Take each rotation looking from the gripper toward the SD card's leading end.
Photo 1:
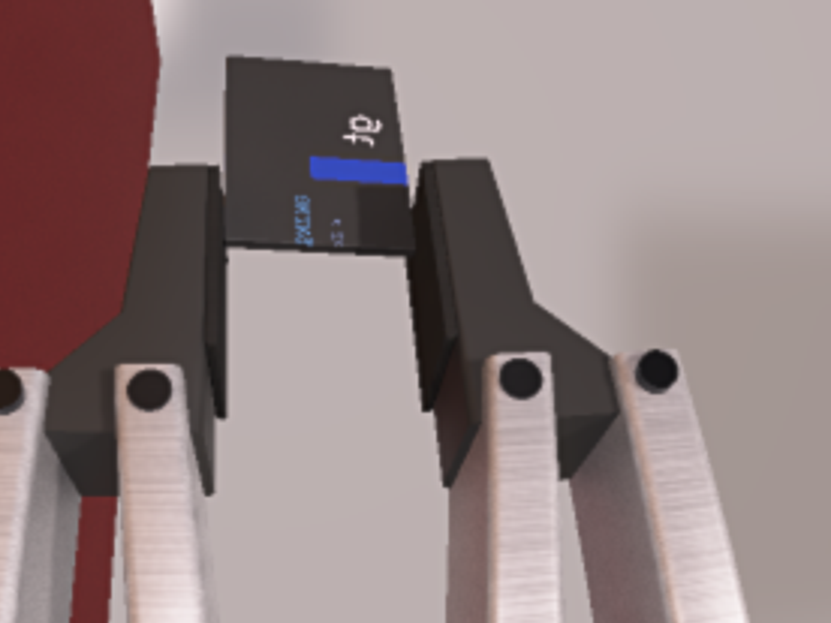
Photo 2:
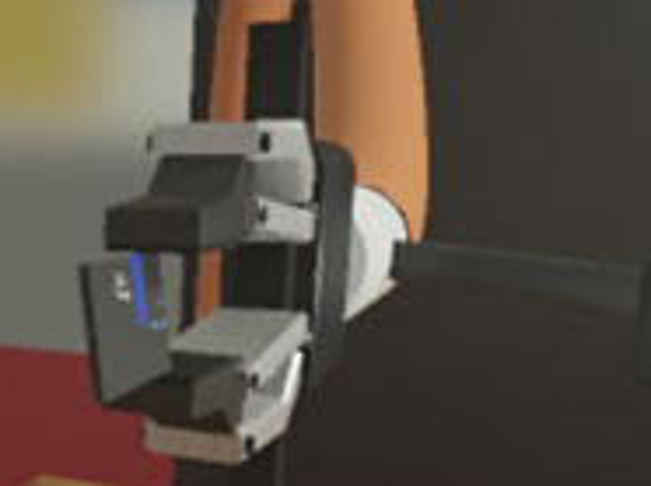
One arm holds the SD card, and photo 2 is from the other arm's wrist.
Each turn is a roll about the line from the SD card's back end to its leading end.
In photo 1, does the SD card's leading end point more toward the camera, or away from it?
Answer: away
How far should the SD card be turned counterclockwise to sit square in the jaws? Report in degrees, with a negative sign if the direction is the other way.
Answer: 8
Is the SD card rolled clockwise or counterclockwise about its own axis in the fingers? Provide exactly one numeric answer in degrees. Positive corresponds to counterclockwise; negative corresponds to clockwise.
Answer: -8
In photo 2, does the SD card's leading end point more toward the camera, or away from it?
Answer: toward
